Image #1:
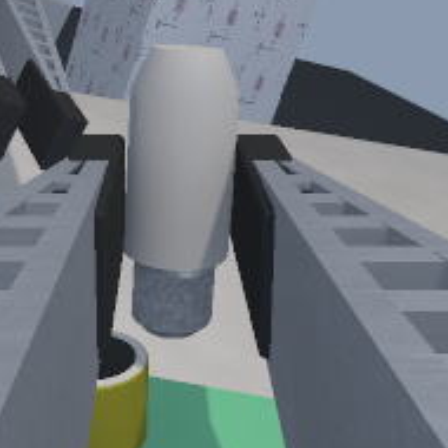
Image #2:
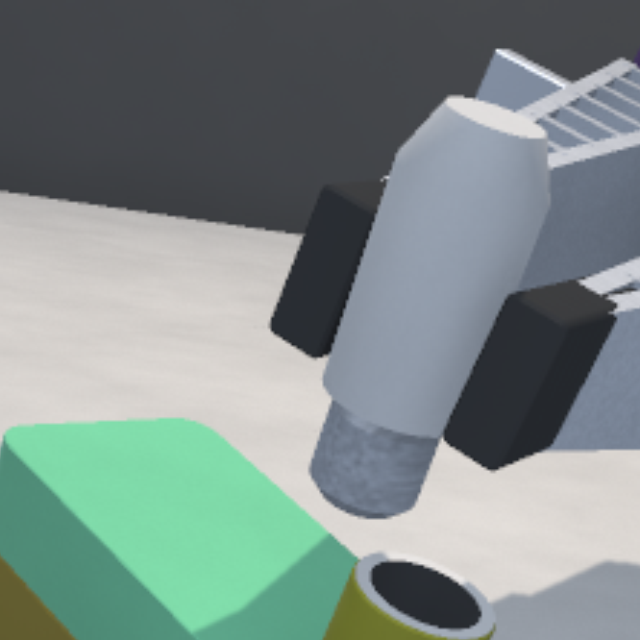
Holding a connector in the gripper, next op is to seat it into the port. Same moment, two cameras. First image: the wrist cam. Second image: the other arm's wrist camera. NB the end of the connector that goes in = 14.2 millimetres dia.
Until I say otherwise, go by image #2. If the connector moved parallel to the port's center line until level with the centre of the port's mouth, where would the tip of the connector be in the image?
(340, 540)
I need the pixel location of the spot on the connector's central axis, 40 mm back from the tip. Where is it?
(467, 195)
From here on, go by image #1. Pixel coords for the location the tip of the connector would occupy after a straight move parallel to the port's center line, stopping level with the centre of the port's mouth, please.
(169, 357)
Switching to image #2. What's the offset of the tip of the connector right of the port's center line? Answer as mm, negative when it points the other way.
-13
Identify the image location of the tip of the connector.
(357, 498)
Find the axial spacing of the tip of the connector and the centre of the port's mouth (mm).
6 mm
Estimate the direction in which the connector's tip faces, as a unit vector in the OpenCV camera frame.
[-0.28, 0.80, 0.53]
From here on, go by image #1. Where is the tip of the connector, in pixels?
(170, 324)
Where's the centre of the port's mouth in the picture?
(94, 356)
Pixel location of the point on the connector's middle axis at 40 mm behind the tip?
(184, 102)
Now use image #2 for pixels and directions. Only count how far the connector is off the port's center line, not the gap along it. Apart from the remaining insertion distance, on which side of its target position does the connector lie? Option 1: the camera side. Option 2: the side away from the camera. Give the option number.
2
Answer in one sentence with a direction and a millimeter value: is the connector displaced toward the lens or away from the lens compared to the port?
It is displaced 5 mm away from the lens.
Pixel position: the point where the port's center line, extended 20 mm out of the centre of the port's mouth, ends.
(487, 457)
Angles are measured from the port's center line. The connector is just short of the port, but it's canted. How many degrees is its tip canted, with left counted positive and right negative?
-2°
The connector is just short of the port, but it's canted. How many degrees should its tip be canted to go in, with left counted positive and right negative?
+2°
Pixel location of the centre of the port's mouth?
(425, 594)
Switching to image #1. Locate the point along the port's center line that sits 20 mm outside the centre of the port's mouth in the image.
(94, 251)
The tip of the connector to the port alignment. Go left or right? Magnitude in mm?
Left, 13 mm
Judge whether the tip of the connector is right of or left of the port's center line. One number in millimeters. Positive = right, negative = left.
+13
